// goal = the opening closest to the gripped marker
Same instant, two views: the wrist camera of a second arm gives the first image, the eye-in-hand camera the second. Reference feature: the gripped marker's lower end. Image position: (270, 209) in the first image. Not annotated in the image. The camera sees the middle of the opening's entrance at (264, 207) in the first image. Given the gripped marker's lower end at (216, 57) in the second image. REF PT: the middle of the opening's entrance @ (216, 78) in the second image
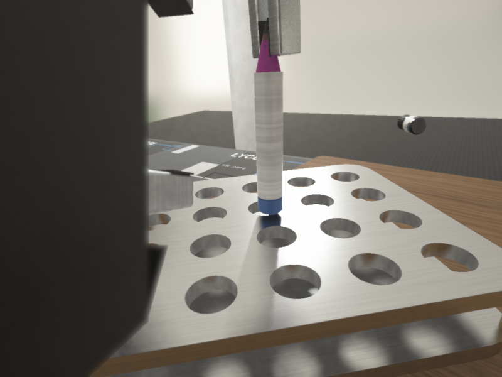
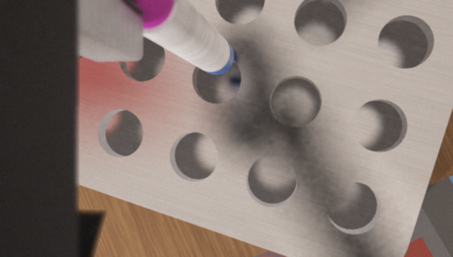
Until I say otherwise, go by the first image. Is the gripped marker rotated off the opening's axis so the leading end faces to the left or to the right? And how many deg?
Left, 2°
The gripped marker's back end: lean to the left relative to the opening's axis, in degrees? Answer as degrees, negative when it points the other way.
-2
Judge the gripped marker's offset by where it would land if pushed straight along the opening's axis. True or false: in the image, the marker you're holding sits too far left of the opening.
False
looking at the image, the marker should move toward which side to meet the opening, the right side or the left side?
the left side
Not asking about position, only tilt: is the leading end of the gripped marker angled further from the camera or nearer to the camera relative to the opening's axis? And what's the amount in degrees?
Nearer, 1°
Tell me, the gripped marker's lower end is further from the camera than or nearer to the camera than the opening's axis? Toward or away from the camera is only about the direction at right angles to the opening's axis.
Nearer
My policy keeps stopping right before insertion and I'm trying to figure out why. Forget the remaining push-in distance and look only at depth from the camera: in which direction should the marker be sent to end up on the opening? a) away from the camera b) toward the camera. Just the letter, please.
a
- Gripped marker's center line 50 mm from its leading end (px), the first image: (268, 118)
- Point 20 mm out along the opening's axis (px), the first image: (262, 175)
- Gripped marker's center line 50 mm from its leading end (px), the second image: (177, 25)
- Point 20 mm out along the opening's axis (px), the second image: (206, 71)
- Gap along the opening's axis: 0.21 cm
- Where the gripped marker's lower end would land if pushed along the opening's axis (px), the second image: (217, 58)
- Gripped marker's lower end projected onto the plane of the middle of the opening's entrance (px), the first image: (270, 213)
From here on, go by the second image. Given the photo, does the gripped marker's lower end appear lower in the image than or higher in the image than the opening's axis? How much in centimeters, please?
Higher, 0.81 cm
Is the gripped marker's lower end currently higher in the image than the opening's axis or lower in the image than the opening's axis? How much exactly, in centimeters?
Higher, 0.81 cm
